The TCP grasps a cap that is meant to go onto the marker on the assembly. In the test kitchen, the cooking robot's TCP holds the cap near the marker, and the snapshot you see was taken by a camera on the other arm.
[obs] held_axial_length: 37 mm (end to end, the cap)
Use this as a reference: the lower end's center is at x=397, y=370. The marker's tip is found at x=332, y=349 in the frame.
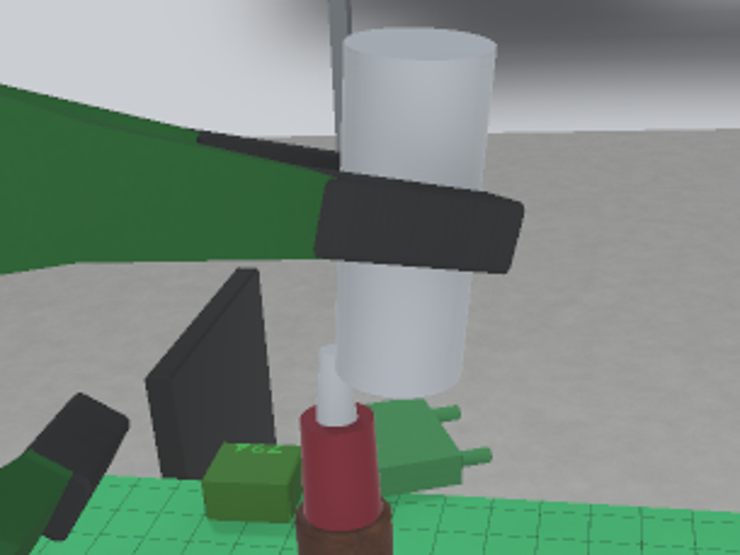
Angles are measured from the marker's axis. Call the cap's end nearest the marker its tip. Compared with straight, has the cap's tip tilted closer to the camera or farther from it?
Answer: Farther from the camera.
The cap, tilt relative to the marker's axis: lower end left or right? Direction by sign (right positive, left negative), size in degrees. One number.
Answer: -5
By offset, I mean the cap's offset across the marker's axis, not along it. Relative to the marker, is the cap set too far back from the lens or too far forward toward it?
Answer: Too far forward toward the lens, 15.8 mm.
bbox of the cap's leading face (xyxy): [334, 342, 460, 400]
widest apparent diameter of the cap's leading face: 126 px
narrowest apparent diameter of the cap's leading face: 58 px
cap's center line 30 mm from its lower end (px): x=415, y=117
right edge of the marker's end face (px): x=345, y=348
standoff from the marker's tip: 3.5 mm
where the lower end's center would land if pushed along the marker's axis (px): x=398, y=395
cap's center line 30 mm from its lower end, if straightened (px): x=391, y=114
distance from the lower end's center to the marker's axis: 17.9 mm
